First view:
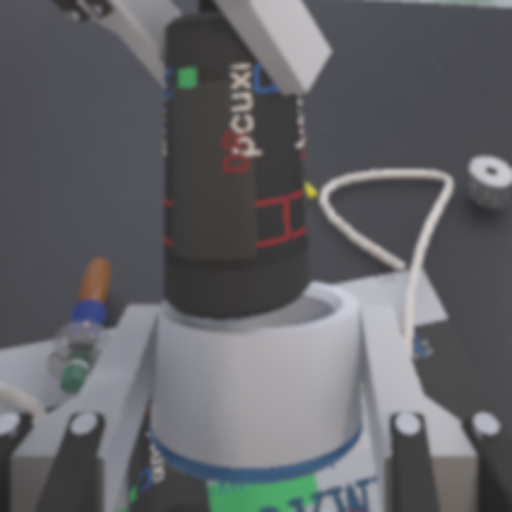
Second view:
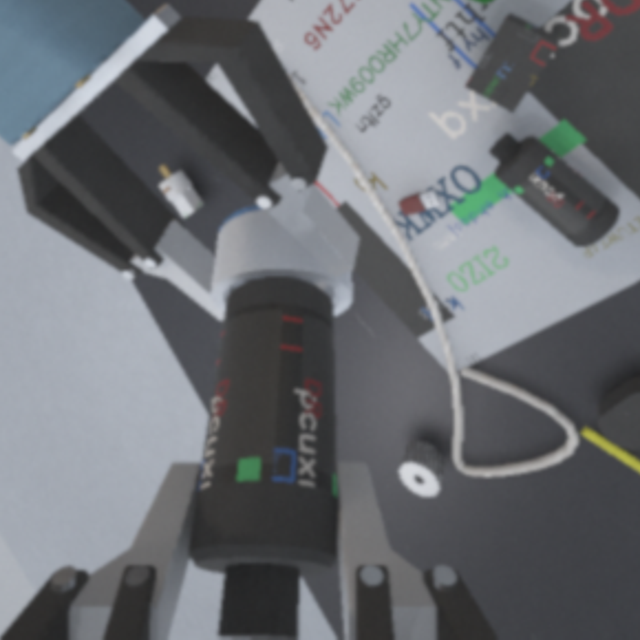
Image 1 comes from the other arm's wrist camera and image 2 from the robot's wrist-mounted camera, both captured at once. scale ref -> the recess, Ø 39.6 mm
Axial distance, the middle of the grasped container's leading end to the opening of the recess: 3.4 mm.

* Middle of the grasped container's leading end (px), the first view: (238, 292)
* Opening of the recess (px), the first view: (260, 301)
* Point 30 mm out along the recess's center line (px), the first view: (262, 178)
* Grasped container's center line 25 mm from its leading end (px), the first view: (236, 187)
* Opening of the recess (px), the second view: (281, 299)
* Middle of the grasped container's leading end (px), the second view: (280, 300)
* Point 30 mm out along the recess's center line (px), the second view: (278, 390)
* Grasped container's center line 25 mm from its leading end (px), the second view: (275, 375)
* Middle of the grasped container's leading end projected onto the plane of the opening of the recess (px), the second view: (280, 291)
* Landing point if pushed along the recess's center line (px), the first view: (238, 308)
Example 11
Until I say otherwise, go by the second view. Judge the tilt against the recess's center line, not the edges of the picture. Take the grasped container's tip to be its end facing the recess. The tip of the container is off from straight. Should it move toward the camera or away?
toward
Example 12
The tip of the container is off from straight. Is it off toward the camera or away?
away
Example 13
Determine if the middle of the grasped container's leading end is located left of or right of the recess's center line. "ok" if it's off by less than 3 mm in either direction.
ok
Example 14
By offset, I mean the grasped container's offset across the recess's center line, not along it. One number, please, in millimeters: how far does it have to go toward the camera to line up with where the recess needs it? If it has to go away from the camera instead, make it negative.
-7.7 mm
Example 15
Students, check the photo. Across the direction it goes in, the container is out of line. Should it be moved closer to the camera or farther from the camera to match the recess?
Farther
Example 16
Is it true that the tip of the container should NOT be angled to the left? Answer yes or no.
no
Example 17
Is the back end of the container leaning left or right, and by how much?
Left, 2°
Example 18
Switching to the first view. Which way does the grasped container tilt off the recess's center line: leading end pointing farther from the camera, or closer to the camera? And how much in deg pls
5° farther
